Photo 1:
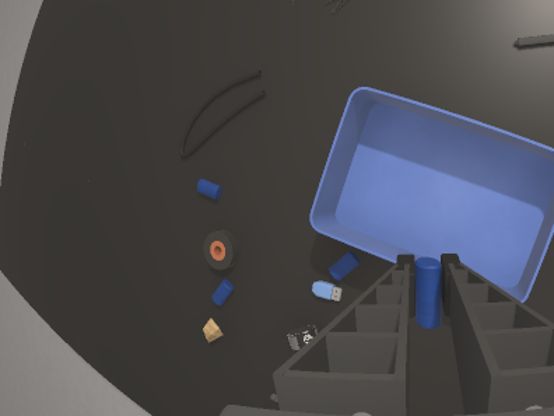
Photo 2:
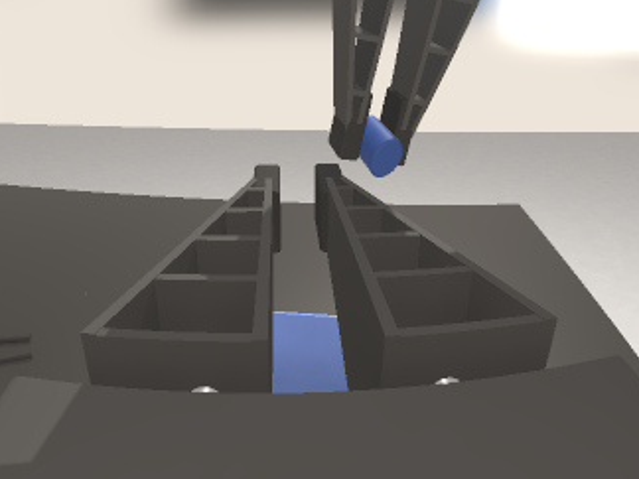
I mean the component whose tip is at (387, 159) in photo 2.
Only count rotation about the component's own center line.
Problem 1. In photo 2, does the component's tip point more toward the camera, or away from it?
toward

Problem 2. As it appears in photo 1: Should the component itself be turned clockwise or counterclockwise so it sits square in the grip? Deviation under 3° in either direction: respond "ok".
clockwise
